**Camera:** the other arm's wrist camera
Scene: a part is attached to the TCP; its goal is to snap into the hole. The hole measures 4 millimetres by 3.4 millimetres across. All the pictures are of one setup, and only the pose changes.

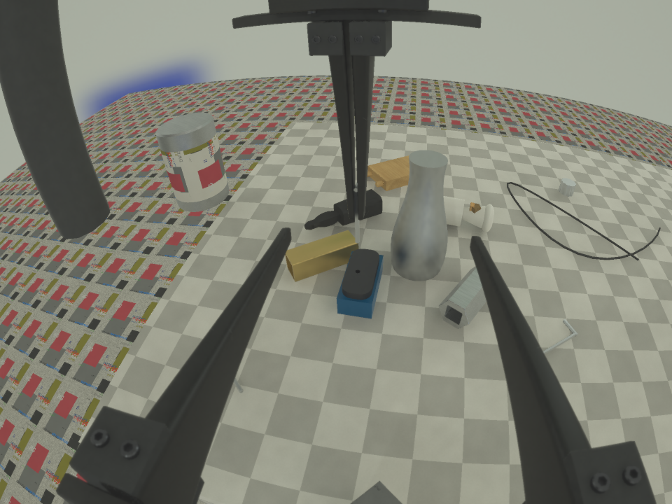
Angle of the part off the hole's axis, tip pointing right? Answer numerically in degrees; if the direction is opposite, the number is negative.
0

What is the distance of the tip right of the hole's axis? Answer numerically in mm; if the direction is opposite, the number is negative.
0
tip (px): (357,242)

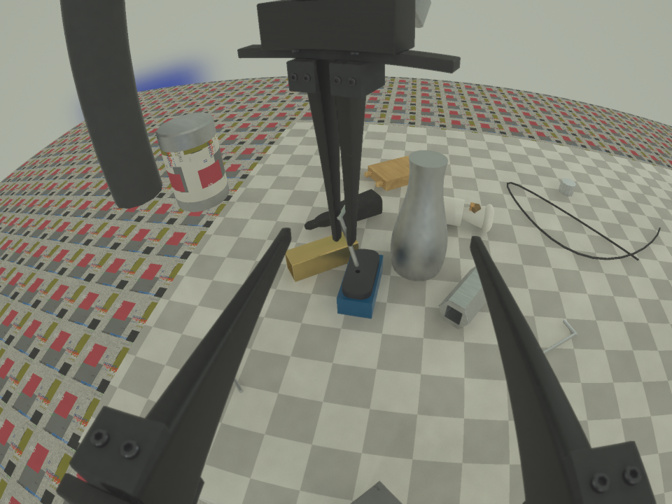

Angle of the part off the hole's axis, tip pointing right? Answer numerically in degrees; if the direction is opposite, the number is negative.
14

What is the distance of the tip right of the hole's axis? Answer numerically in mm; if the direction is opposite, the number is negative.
0
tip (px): (357,265)

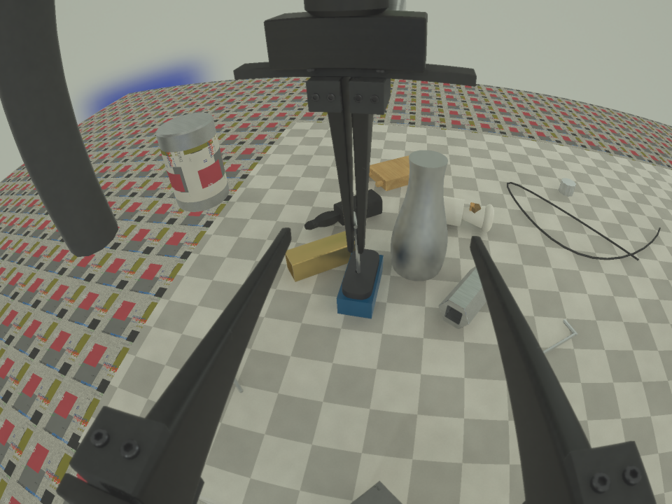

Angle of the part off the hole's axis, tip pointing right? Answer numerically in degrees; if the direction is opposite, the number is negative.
2

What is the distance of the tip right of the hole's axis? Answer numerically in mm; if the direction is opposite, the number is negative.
1
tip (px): (358,272)

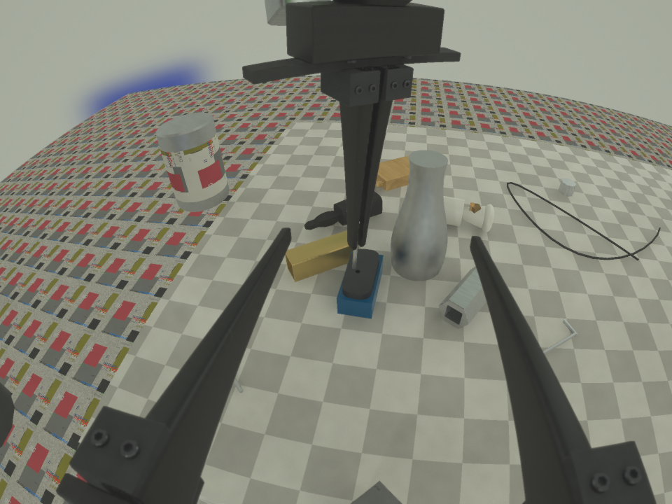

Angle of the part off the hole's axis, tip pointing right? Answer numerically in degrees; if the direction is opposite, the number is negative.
-4

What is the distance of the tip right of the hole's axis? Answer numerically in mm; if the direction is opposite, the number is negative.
-3
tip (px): (354,267)

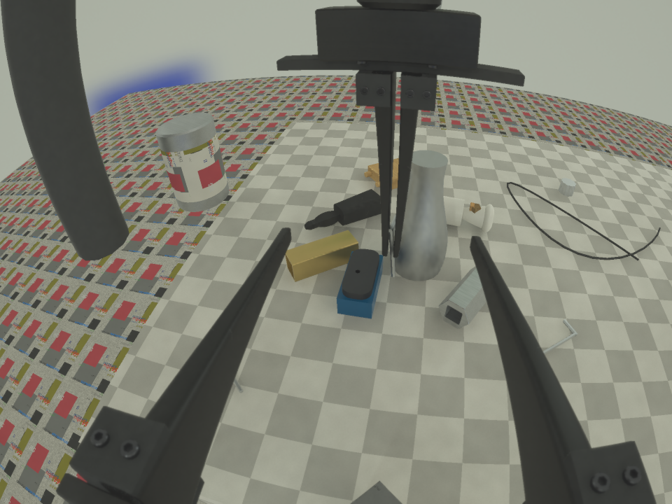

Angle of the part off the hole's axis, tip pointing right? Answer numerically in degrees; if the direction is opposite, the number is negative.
5

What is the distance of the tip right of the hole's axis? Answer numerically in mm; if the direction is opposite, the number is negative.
26
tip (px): (393,276)

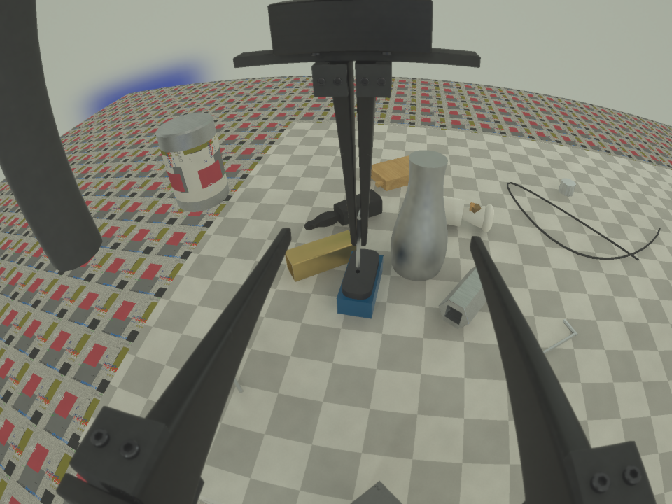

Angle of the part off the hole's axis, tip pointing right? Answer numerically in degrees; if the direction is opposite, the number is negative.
-2

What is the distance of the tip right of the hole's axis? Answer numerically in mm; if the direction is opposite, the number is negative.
0
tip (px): (358,266)

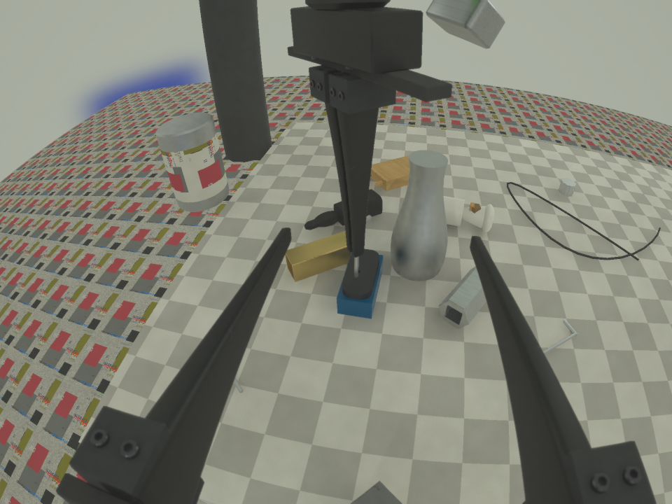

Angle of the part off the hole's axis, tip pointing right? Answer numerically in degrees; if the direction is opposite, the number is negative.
-1

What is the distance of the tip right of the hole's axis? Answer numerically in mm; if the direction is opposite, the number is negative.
-1
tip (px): (356,276)
